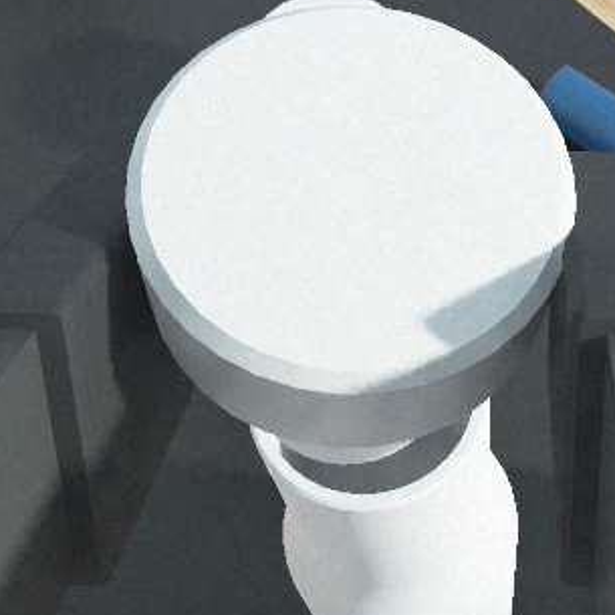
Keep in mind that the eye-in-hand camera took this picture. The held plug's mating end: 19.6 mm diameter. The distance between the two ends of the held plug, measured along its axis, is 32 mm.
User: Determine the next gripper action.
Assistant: Tilt the held plug's upper end 6.3° to the left and 2.7° away from the viewer, pivoting on its tip. Shift the held plug 1.3 mm to the right and 2.6 mm away from the viewer. Then slide it straight in.
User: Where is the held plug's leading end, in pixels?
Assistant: [348, 369]
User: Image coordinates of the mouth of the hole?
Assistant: [369, 390]
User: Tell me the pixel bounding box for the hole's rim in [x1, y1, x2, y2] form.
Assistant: [262, 295, 474, 494]
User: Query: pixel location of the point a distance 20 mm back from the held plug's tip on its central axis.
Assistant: [353, 265]
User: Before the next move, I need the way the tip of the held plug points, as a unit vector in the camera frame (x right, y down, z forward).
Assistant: [-0.14, 0.45, 0.88]
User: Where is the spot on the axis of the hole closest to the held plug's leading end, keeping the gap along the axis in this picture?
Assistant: [356, 337]
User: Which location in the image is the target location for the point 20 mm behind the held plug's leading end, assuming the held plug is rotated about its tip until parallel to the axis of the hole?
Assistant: [318, 260]
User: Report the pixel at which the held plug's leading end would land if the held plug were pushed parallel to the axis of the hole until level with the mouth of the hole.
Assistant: [361, 419]
